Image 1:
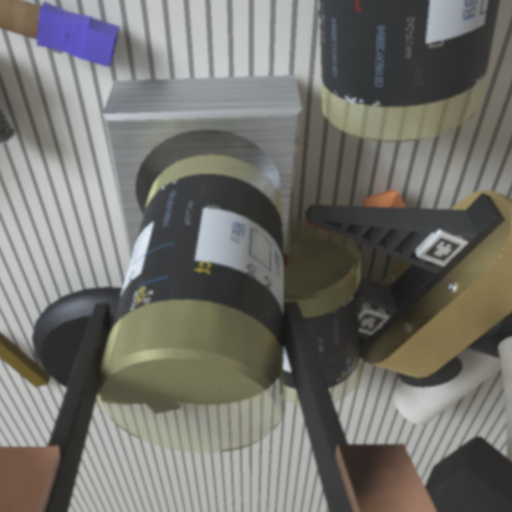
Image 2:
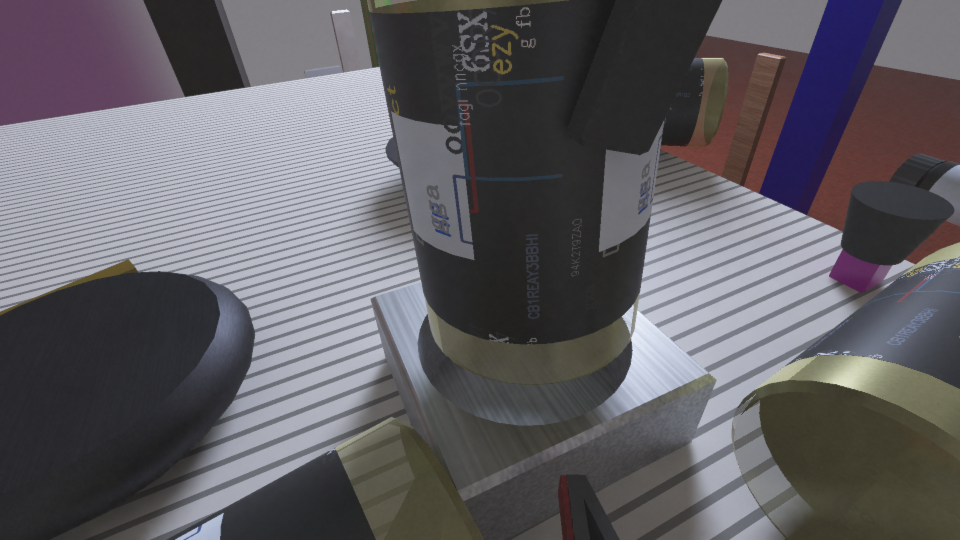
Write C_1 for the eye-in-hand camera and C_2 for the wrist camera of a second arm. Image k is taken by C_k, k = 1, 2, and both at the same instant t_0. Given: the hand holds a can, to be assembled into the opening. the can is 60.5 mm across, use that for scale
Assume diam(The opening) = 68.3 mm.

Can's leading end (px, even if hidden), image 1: (215, 209)
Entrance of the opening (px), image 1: (207, 194)
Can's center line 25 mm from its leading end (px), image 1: (210, 246)
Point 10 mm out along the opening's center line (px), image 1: (207, 207)
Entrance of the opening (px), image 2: (522, 333)
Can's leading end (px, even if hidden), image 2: (530, 312)
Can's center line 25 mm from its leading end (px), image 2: (527, 241)
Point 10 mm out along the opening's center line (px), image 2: (523, 310)
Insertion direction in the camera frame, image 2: [0.05, 0.80, 0.60]
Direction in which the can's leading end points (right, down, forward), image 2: [0.09, 0.83, 0.55]
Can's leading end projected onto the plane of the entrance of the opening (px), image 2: (529, 340)
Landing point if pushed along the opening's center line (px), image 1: (215, 193)
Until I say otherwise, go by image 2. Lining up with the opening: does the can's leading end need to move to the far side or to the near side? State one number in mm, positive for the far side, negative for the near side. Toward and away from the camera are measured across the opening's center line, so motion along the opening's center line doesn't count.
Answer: 3
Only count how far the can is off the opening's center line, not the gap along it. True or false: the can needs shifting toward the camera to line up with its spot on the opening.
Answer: False
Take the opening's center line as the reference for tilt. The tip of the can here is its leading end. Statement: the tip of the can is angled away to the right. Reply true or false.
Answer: true
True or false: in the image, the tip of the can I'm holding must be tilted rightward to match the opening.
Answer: False
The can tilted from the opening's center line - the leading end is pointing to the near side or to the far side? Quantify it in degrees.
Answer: 2.9° to the near side
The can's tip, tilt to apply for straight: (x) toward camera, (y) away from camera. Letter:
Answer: y
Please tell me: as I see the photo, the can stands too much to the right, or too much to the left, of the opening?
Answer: Too much to the right
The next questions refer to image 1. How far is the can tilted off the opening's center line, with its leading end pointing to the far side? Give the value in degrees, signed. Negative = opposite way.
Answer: -0.8
